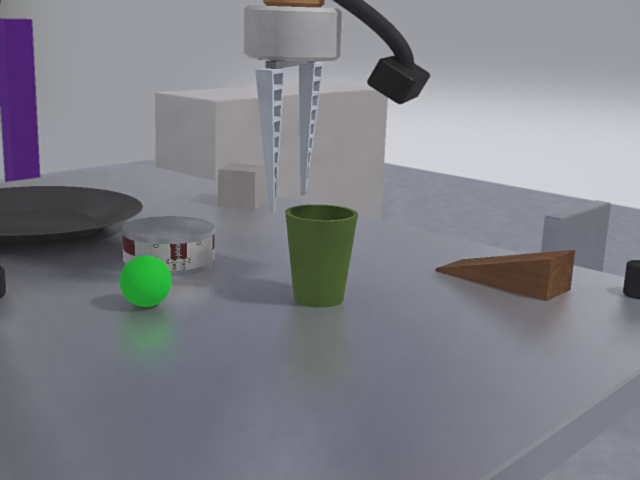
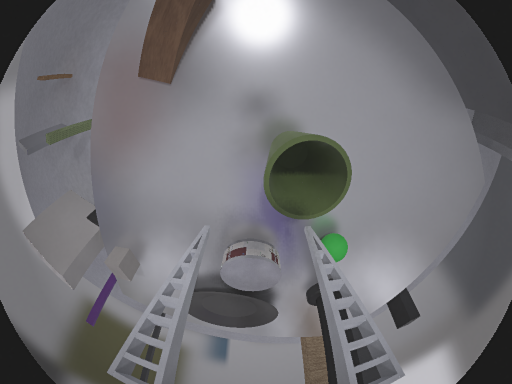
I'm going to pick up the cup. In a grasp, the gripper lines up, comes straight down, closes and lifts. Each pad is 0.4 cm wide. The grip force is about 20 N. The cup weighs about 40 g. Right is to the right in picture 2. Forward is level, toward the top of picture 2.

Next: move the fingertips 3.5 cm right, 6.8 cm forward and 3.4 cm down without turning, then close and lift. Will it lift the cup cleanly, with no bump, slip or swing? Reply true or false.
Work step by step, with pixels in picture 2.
Open fingertips: (255, 128) and (343, 134)
Their height above the table: 3.8 cm
Way in: clear.
The fingers overlap it by 3.7 cm from their tips.
They meet a corner or a slope.
That's too steep for friction to hold.
Answer: false

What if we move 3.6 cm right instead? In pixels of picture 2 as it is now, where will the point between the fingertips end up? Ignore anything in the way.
(304, 228)

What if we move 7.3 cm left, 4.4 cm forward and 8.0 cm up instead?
(75, 259)
